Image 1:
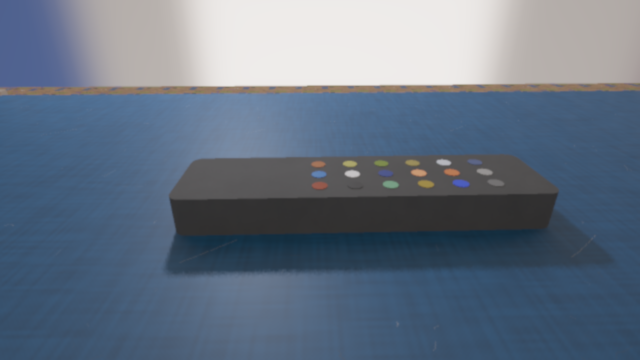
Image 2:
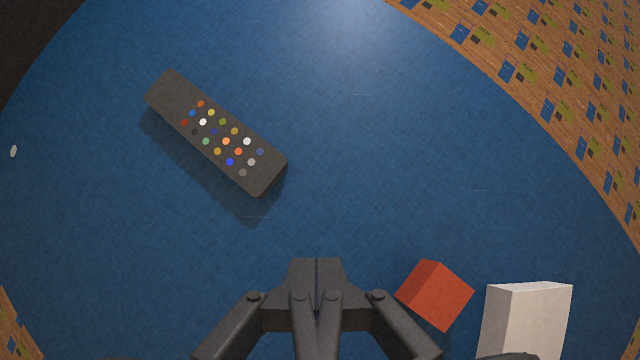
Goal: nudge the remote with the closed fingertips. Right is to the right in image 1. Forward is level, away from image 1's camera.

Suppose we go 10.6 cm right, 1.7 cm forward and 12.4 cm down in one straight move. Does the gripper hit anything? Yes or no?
Yes
